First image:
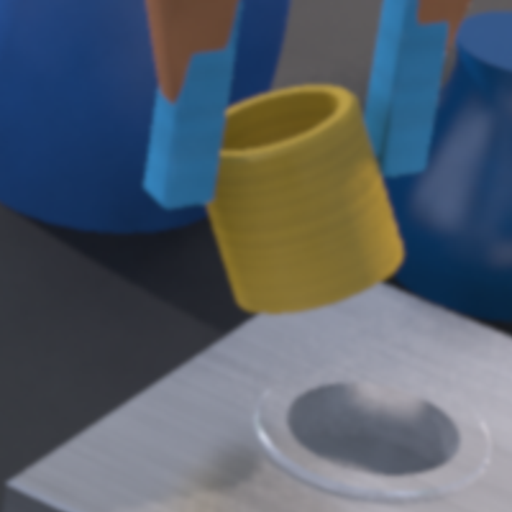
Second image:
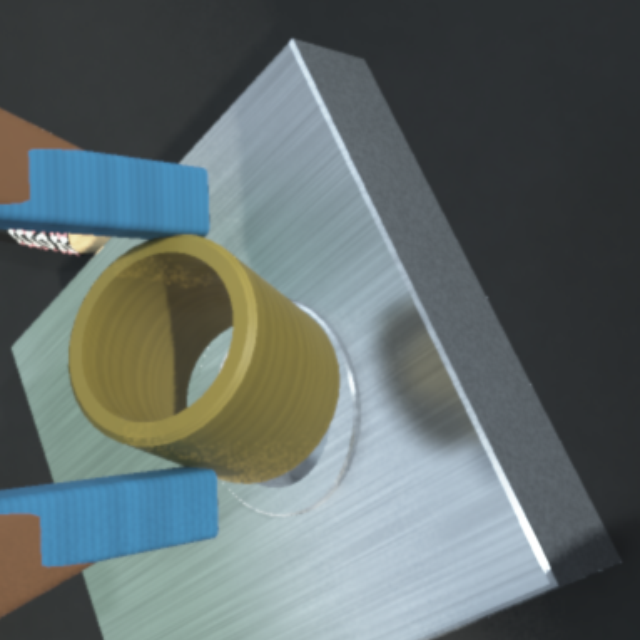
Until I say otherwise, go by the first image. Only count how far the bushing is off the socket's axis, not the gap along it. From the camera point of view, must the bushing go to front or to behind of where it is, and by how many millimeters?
To front, 11.0 mm
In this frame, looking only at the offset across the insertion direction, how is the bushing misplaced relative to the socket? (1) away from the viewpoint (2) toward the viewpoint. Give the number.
1
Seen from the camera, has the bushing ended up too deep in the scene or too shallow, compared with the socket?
Too deep
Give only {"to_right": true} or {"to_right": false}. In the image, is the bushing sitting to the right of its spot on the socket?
{"to_right": false}
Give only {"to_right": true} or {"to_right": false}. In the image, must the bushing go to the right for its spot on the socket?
{"to_right": true}
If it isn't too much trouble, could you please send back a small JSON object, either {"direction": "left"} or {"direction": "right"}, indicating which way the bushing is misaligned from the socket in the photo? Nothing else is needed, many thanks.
{"direction": "left"}
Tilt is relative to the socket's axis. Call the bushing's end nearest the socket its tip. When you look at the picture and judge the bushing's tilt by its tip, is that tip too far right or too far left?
The tip is too far right.
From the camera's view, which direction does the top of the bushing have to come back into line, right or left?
Right
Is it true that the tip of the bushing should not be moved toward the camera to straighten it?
Yes
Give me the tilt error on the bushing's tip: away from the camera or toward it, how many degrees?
Toward the camera, 4°
